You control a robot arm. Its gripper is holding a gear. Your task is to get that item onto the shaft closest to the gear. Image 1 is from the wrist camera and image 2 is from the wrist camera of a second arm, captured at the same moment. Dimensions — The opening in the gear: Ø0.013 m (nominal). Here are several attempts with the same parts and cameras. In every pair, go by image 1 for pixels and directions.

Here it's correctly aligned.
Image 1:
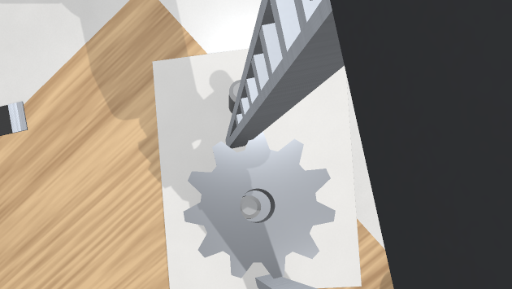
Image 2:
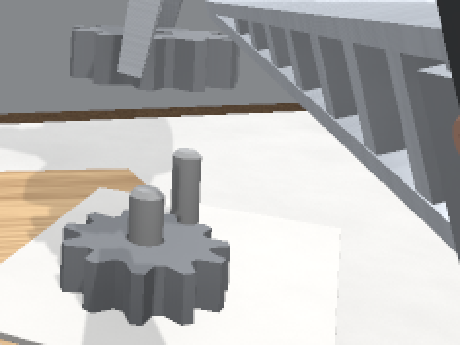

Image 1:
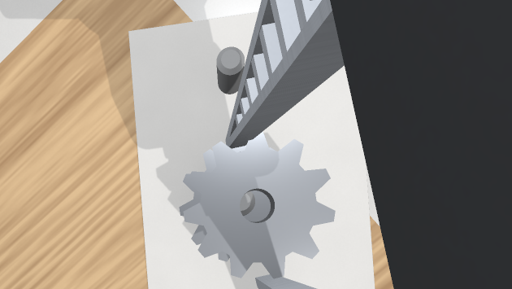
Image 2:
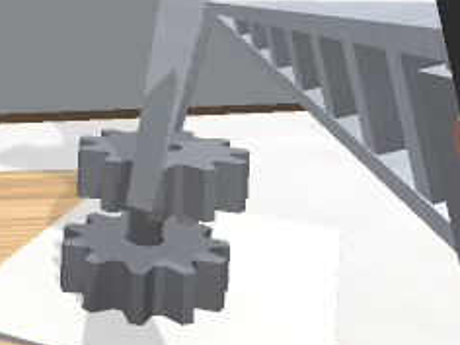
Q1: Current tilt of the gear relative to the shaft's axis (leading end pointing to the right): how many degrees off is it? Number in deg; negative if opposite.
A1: 0

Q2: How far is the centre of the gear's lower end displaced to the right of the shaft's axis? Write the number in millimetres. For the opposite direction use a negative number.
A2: 5

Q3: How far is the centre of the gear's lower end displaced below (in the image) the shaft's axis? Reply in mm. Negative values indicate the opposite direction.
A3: 2

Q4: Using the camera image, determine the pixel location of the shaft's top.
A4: (241, 201)

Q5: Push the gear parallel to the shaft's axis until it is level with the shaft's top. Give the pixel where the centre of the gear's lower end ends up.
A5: (254, 206)

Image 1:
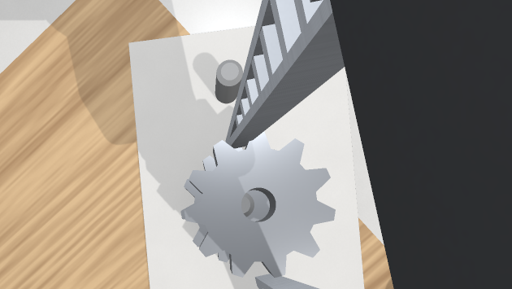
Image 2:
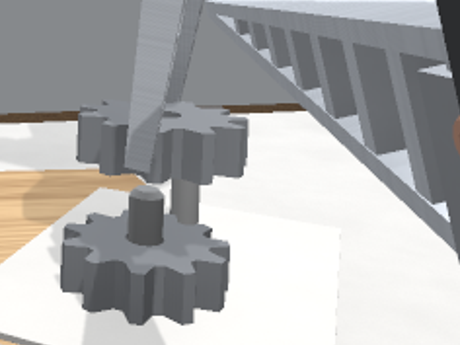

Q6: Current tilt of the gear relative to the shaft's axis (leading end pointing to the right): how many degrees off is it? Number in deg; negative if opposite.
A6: 0

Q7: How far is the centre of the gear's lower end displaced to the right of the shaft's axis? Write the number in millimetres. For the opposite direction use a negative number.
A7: 4

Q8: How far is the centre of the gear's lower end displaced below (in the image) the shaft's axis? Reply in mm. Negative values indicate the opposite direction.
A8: 1

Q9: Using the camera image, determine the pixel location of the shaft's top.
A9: (241, 204)

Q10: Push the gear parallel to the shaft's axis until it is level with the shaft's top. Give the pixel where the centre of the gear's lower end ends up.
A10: (251, 206)
